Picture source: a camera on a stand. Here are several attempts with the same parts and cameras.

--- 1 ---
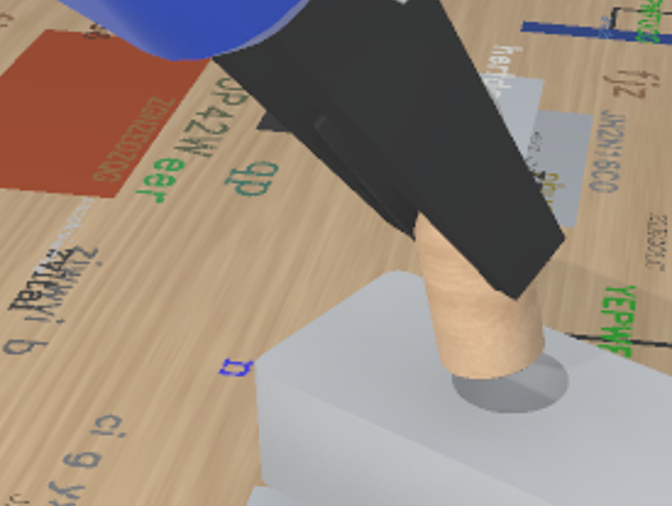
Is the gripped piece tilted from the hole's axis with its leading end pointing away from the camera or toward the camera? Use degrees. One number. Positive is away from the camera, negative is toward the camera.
-1.1
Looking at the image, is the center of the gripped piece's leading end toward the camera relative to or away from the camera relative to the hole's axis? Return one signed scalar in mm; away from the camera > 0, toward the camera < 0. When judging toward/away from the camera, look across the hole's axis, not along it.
-3.3
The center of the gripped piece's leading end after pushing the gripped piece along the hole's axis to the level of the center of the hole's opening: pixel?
[491, 388]

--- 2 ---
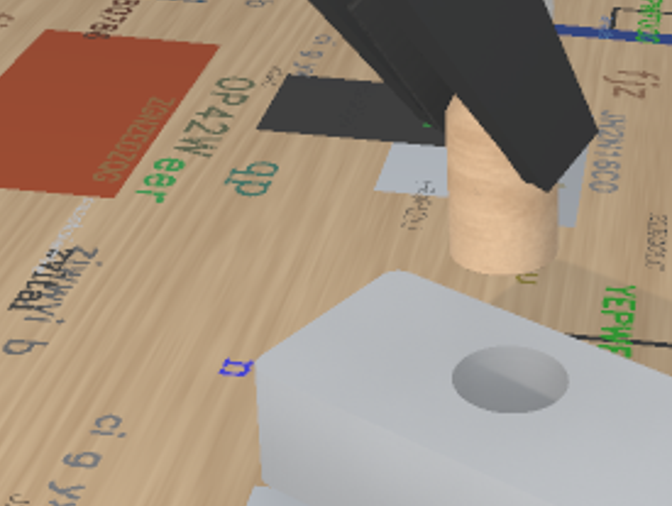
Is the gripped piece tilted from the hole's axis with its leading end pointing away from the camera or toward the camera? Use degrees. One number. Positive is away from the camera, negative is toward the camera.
-2.3
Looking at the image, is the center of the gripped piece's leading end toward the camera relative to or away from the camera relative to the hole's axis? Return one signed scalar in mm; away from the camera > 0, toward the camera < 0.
2.5
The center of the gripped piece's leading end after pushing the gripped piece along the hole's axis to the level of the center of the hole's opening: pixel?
[499, 370]

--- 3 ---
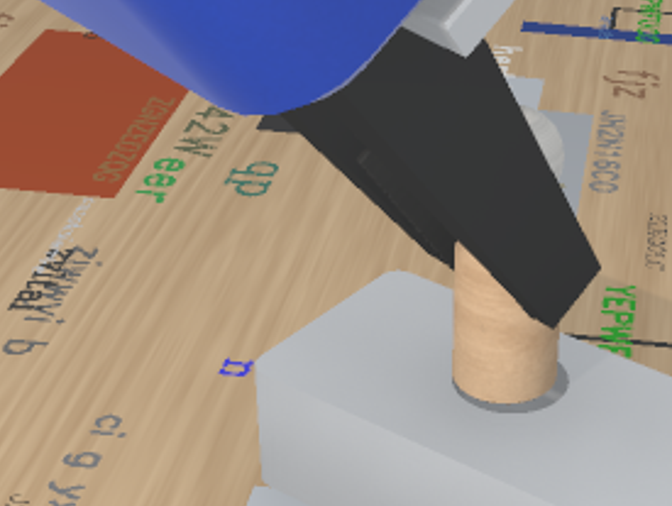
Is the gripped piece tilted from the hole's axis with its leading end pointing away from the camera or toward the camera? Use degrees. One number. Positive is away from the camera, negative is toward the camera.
0.0
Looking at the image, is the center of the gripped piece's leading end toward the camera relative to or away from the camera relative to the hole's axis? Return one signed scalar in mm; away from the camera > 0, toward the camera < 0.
-1.5
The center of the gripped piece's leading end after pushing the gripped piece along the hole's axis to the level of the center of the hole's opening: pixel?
[504, 382]

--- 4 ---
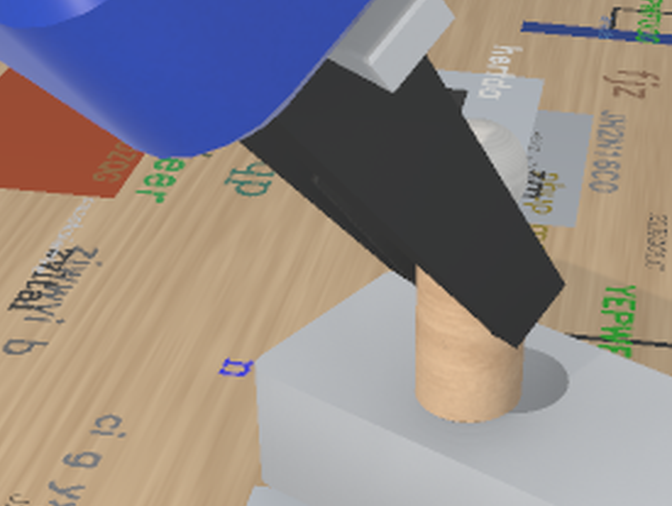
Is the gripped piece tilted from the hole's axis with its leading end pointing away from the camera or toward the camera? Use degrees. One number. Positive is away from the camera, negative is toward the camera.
0.2
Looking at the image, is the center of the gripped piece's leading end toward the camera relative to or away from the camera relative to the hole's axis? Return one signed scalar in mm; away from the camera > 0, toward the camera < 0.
-7.5
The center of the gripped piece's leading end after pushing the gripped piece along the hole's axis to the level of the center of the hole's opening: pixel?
[468, 400]

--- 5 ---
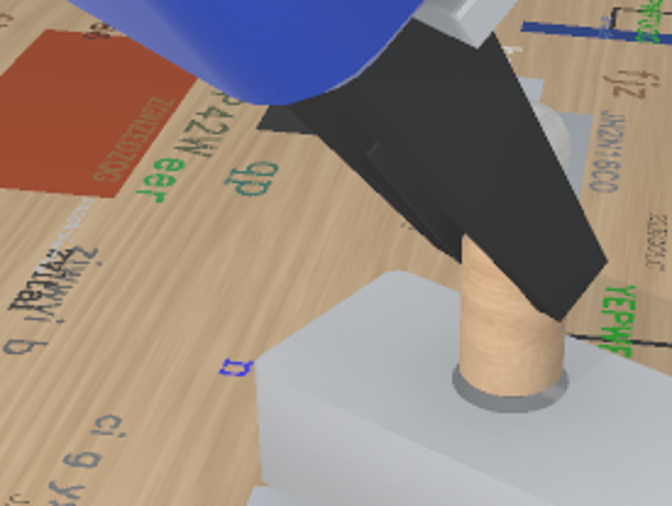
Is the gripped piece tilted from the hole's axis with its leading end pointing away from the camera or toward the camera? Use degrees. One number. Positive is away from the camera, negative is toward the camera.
0.0
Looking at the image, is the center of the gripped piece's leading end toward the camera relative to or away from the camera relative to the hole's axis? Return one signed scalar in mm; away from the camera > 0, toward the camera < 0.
0.0
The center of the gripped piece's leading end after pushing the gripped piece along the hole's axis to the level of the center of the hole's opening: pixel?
[510, 378]

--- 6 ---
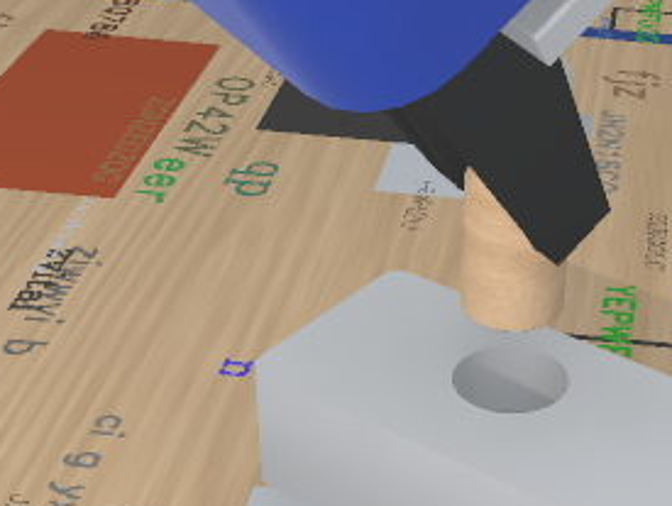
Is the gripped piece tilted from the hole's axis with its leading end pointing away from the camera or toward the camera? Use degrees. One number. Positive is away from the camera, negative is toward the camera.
0.0
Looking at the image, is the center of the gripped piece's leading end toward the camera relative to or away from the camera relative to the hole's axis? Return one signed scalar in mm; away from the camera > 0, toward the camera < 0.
9.2
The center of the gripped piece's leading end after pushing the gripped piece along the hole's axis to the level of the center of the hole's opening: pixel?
[510, 351]

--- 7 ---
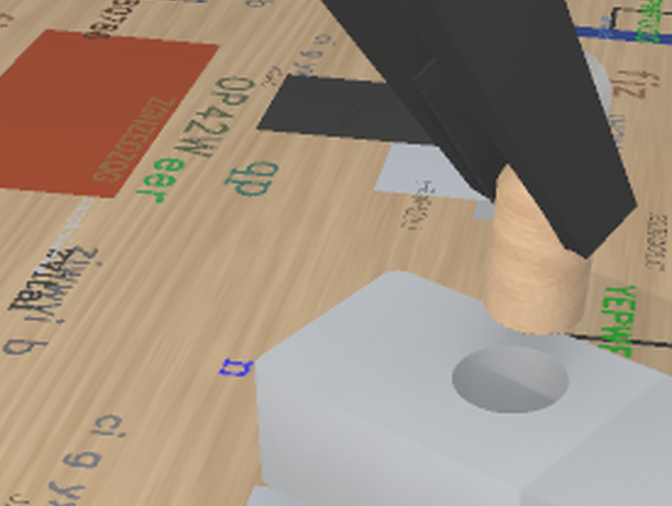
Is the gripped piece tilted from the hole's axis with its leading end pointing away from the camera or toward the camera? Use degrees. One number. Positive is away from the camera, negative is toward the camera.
1.1
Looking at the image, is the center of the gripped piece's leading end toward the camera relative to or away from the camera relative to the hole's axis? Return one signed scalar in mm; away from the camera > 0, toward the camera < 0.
14.0
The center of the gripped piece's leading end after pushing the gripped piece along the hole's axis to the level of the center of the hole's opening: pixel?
[532, 338]

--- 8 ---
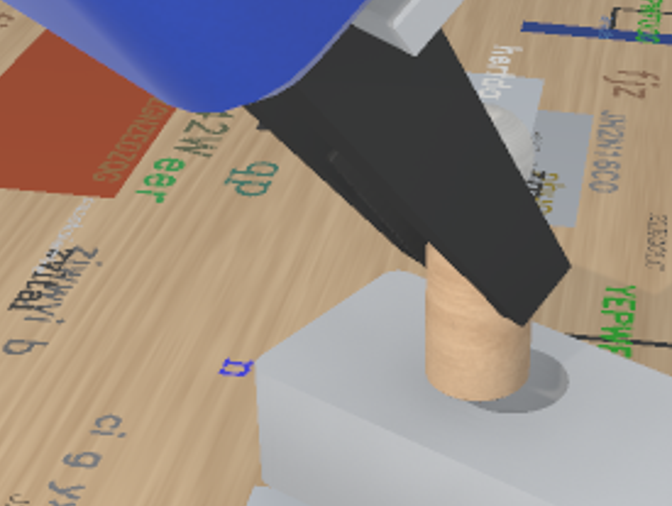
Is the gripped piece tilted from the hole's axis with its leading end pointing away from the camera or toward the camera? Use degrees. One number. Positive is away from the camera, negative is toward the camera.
0.0
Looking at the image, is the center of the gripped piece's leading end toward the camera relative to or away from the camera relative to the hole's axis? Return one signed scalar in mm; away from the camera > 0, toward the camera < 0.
0.4
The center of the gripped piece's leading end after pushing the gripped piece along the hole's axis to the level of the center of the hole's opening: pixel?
[477, 376]
